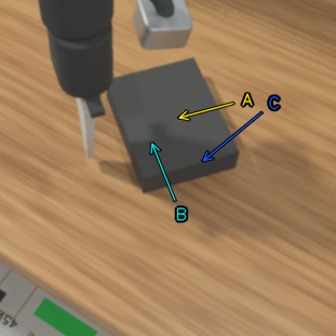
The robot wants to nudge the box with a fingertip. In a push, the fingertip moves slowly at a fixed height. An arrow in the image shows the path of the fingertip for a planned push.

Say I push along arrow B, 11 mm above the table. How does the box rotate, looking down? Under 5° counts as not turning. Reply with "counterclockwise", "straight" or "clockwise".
clockwise
